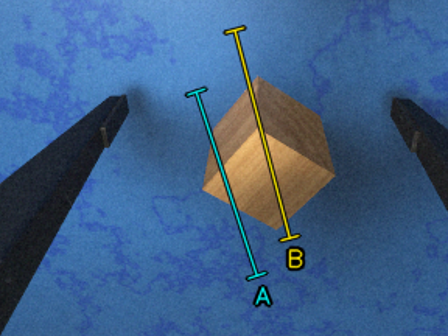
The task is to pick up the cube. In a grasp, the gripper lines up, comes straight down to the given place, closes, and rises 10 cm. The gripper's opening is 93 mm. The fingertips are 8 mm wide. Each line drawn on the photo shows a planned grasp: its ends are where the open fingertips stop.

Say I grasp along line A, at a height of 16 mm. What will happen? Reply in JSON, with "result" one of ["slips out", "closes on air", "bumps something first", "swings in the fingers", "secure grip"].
{"result": "slips out"}
